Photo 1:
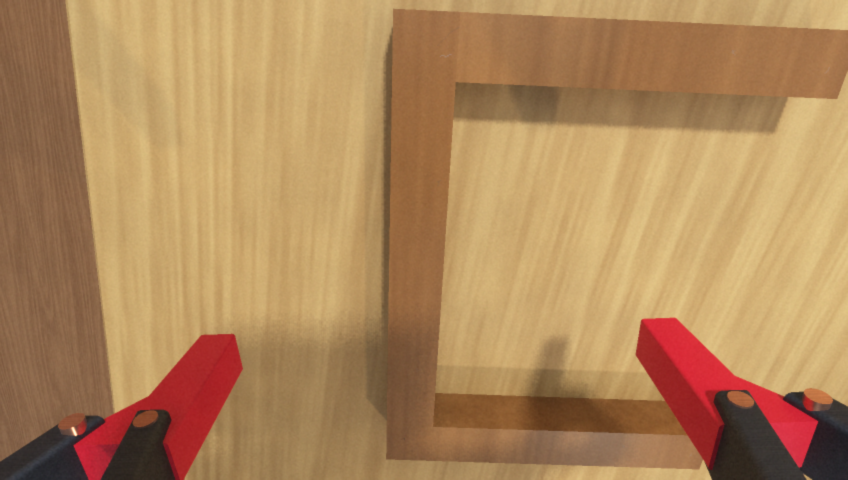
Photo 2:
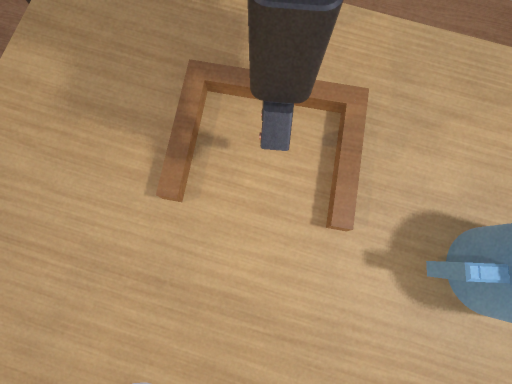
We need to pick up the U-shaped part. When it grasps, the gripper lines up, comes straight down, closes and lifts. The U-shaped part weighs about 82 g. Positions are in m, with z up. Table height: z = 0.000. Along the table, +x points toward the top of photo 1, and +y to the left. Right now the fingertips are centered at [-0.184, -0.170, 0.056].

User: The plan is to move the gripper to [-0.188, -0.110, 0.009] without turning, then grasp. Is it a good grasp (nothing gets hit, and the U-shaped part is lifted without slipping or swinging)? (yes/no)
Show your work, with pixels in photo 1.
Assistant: Open fingertips: [121, 282] and [418, 271]
Their height above the table: 0.009 m
Way in: a finger hits the U-shaped part at [418, 268].
Answer: no

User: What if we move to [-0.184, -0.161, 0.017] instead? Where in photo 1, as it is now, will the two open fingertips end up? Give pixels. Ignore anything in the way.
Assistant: [252, 283] and [565, 271]

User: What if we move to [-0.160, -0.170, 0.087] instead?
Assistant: [163, 352] and [727, 331]
